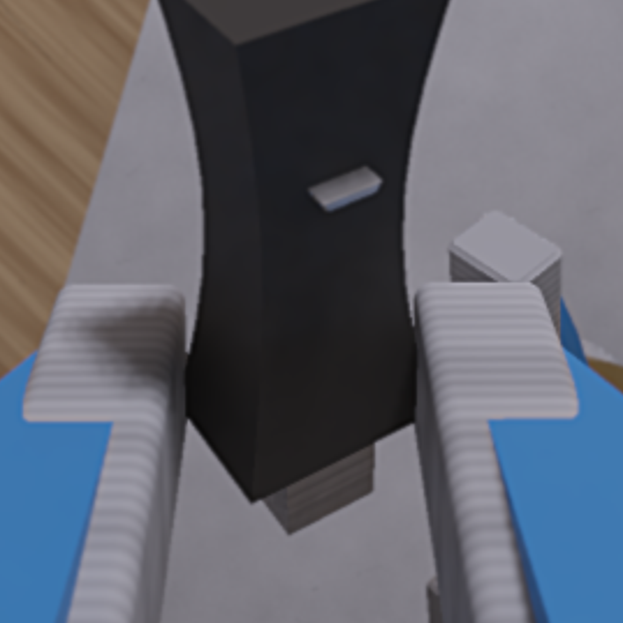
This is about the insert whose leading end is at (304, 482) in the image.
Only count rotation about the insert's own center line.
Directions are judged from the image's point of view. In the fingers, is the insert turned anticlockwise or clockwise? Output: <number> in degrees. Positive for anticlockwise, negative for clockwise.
32
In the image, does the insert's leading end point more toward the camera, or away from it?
away
